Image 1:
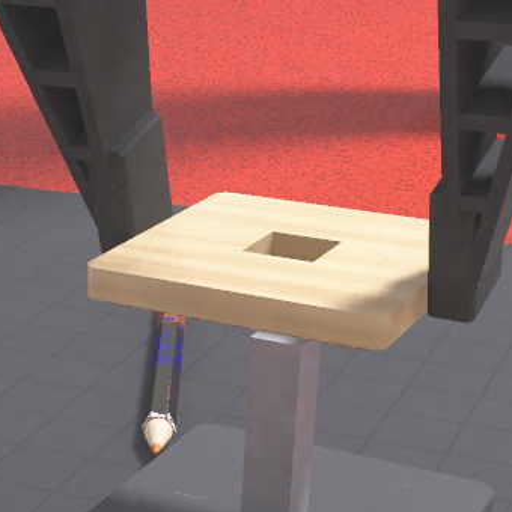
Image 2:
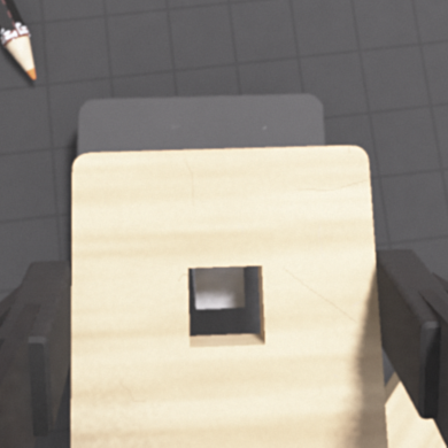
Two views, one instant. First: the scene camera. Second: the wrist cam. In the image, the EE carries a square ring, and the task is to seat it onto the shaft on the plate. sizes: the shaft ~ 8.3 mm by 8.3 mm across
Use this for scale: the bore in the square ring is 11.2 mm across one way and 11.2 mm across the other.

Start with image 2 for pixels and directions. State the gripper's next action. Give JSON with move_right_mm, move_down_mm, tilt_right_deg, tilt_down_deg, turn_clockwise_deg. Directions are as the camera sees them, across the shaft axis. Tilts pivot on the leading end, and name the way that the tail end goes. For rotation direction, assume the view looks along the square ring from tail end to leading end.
{"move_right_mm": 0.0, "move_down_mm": -0.2, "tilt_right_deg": 0, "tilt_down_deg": 0, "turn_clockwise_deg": 0}
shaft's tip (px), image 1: (286, 333)
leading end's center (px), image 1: (290, 278)
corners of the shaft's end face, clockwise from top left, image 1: (250, 336), (272, 320), (322, 329), (301, 346)
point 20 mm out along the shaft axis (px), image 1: (295, 203)
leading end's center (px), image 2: (223, 297)
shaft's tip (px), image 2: (219, 282)
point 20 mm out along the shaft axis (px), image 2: (229, 317)
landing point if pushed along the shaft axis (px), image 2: (219, 283)
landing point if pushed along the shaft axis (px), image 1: (286, 333)
